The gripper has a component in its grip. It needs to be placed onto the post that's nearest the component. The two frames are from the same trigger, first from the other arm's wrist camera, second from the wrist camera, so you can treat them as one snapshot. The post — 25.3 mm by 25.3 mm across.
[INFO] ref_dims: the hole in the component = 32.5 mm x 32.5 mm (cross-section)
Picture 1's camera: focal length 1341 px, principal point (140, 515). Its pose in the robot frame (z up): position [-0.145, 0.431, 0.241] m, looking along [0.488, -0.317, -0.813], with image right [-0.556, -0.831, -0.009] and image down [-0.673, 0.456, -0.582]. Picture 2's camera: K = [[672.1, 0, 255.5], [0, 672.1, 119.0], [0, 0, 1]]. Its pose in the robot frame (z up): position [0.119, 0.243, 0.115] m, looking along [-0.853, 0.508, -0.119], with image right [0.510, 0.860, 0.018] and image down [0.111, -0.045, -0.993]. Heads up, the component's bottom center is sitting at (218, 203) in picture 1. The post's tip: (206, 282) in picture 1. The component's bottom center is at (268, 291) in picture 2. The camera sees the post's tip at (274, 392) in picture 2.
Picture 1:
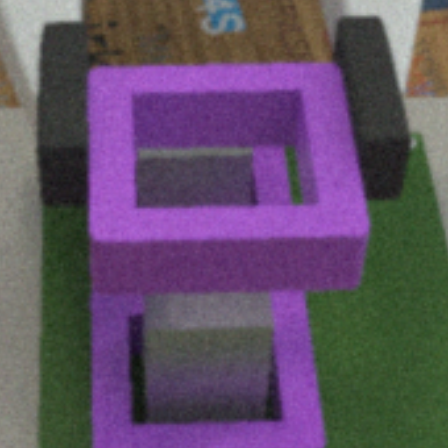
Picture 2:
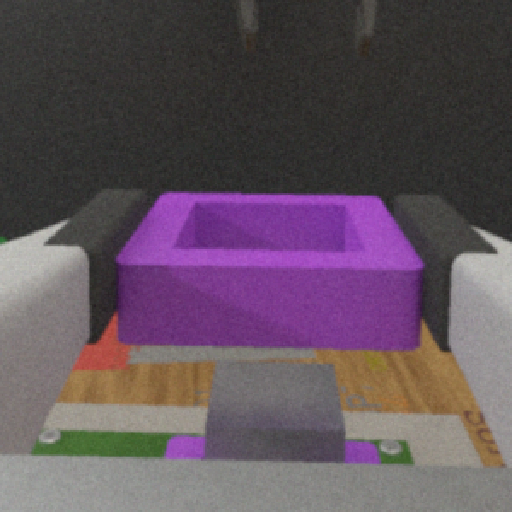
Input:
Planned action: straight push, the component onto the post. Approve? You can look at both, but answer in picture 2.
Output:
Yes. It's lined up and straight, so guide it straight on.

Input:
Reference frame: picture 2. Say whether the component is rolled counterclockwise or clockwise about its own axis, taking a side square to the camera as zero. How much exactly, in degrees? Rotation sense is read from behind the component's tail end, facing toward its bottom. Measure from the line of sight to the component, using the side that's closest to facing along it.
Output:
0°

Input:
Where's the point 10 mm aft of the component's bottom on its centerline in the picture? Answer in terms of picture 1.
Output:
(221, 161)

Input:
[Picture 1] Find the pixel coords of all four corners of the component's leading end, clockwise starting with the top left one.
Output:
(90, 124), (331, 119), (361, 290), (92, 297)

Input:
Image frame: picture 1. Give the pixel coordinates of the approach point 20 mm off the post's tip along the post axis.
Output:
(210, 207)

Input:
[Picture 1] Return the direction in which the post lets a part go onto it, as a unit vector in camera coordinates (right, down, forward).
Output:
[0.01, 0.58, 0.81]

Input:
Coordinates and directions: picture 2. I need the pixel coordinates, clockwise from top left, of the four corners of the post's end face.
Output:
(216, 360), (333, 363), (346, 431), (204, 427)

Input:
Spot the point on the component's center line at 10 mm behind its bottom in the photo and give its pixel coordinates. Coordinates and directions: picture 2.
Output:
(269, 240)

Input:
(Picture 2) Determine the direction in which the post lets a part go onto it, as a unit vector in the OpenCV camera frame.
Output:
[-0.02, 0.99, 0.12]

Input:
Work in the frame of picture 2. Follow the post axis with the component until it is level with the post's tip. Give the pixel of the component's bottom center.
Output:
(266, 392)

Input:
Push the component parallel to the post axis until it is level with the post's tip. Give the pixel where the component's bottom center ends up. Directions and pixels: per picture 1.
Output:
(214, 281)
